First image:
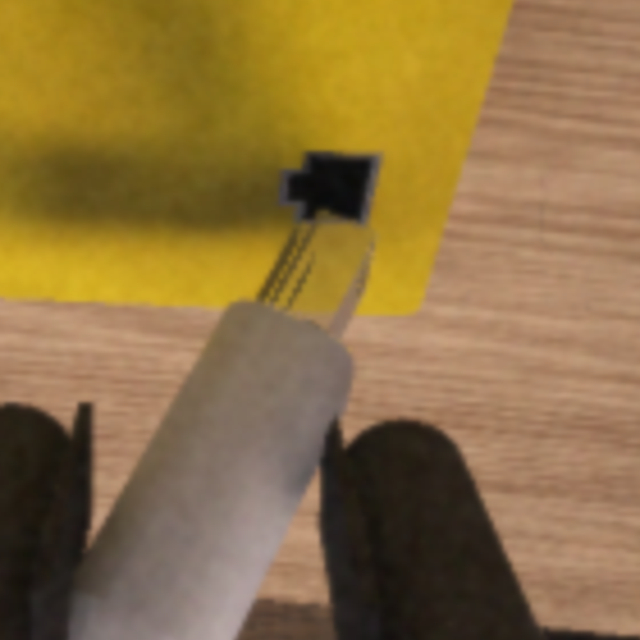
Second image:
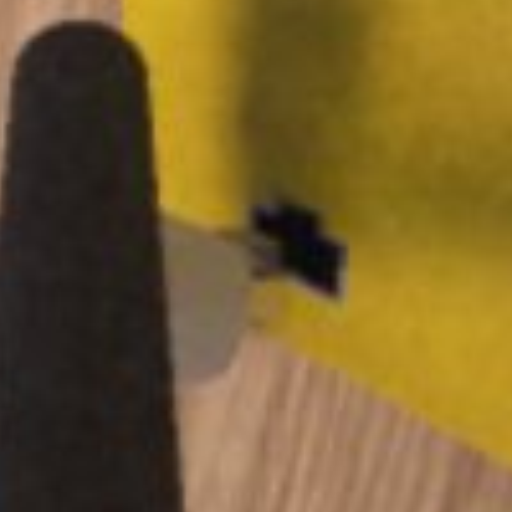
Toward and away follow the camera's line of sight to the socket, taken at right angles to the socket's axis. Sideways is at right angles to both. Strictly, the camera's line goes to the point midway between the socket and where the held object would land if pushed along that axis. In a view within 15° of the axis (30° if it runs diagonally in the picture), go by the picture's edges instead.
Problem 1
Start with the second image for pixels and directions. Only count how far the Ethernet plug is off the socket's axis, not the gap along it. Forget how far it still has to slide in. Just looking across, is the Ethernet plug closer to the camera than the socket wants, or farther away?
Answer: farther away

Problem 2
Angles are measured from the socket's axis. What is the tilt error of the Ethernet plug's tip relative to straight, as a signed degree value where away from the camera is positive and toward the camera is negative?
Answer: +20.5°

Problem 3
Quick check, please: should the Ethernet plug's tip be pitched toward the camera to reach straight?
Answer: Yes

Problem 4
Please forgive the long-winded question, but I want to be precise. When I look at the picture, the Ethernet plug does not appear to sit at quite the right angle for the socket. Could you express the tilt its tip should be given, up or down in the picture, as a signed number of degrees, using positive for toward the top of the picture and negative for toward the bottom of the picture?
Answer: +15.3°
